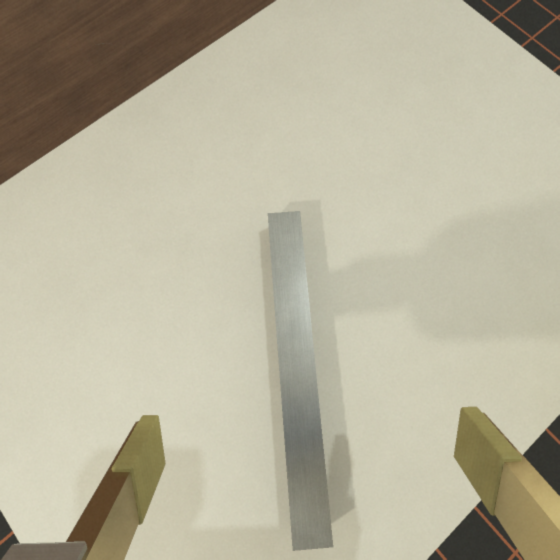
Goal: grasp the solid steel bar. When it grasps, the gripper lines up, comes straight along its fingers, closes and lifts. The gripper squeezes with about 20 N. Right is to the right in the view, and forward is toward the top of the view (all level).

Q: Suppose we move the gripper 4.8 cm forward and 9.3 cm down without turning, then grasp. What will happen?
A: It's held firmly, and lifts cleanly.
